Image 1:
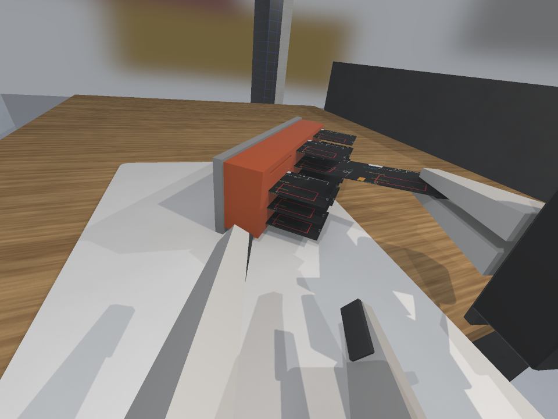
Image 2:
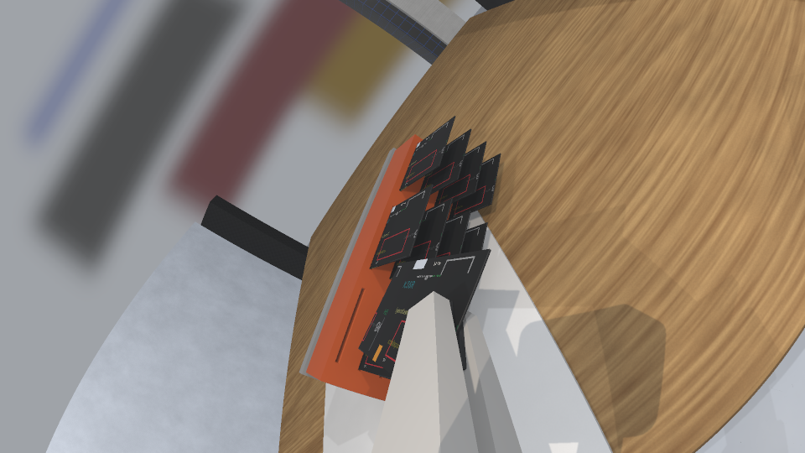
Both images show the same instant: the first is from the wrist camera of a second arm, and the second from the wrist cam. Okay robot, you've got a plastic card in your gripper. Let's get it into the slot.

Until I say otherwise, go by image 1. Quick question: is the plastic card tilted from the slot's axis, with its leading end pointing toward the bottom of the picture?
Yes
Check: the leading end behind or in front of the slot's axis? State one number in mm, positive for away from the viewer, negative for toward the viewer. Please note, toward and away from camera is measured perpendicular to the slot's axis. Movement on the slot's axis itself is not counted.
7.1
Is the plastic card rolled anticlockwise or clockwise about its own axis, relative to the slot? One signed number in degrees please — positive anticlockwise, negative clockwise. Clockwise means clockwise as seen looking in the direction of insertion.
-3
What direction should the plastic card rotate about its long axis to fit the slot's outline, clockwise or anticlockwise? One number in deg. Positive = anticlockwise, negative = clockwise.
3
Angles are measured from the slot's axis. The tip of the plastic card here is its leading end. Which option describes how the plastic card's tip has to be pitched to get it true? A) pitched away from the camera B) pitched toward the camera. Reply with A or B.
B
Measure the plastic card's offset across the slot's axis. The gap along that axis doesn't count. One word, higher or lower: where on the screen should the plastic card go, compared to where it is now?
lower
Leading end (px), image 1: (334, 166)
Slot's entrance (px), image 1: (281, 163)
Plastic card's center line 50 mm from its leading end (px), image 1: (392, 176)
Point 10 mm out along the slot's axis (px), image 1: (291, 166)
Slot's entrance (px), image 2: (350, 324)
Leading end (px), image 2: (379, 305)
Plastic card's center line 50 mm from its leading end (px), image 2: (415, 313)
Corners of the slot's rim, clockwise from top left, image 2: (362, 288), (364, 289), (338, 362), (336, 361)
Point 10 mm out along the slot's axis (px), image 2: (356, 325)
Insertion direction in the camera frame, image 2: [-0.54, 0.25, 0.80]
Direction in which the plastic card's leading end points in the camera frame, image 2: [-0.39, 0.16, 0.90]
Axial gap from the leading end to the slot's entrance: 47.6 mm
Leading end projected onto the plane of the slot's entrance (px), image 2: (347, 308)
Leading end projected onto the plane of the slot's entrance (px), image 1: (286, 154)
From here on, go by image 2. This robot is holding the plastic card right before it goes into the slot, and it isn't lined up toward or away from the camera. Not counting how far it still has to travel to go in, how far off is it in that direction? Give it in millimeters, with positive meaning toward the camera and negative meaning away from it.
+1.7 mm
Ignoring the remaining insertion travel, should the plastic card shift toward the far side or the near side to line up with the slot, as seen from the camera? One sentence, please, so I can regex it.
It should shift toward the far side.
